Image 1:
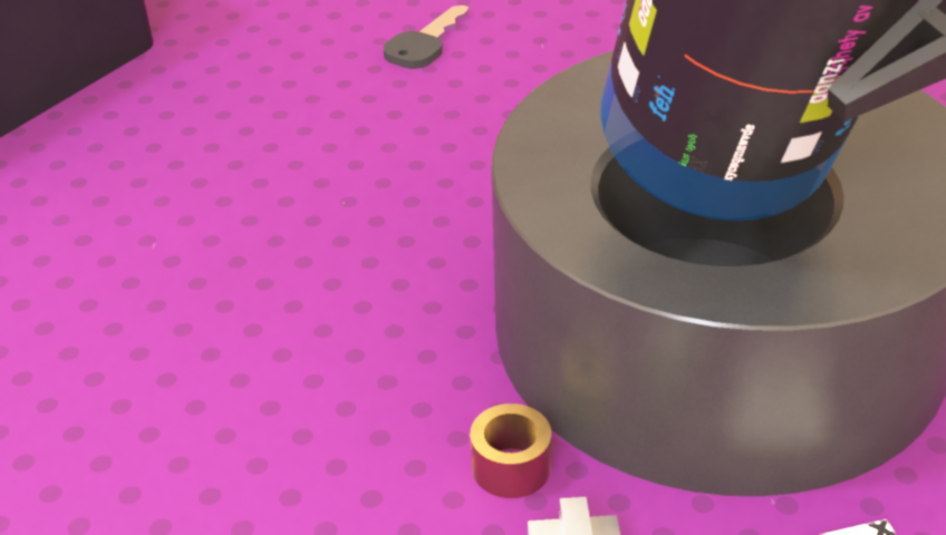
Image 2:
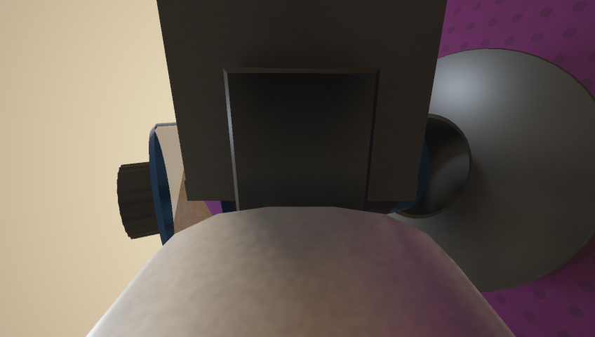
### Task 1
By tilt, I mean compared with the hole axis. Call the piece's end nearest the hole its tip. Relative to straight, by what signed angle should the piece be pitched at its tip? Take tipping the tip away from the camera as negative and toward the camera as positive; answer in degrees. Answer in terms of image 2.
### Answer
-9°
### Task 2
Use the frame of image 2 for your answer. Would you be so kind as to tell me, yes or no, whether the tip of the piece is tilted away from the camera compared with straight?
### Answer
No
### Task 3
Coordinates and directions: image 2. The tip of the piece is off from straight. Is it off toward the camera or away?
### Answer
toward
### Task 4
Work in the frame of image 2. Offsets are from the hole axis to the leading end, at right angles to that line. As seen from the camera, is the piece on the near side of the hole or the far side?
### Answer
far
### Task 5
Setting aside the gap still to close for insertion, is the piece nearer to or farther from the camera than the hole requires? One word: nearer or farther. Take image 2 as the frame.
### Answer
farther
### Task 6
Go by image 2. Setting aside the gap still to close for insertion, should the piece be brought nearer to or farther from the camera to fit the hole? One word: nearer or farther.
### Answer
nearer
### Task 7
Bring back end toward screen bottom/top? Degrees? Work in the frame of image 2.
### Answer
Toward screen top, 17°
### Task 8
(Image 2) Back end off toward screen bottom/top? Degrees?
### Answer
Toward screen bottom, 17°
